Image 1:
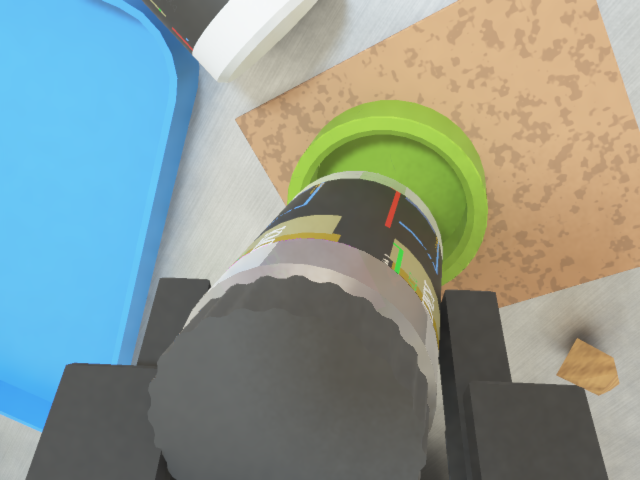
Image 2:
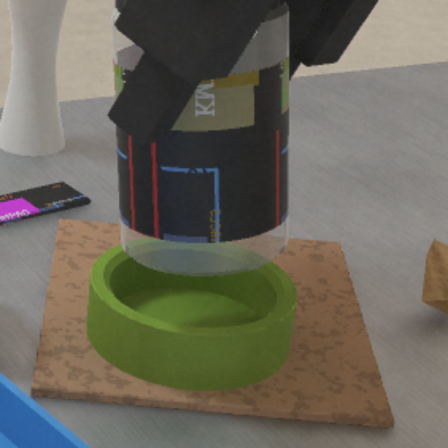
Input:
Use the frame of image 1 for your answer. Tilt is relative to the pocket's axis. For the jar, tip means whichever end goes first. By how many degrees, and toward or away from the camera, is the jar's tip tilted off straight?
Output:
8 degrees, away from the camera.
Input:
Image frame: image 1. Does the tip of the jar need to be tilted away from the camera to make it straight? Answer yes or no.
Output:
no
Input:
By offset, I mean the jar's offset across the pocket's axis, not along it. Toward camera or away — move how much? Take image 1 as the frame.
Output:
5 mm toward the camera.
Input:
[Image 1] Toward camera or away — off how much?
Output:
5 mm away from the camera.
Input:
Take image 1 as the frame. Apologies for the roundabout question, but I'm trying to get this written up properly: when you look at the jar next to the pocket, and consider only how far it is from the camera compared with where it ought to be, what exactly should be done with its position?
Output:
Move it closer to the camera
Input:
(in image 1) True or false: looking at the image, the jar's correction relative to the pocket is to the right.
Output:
True
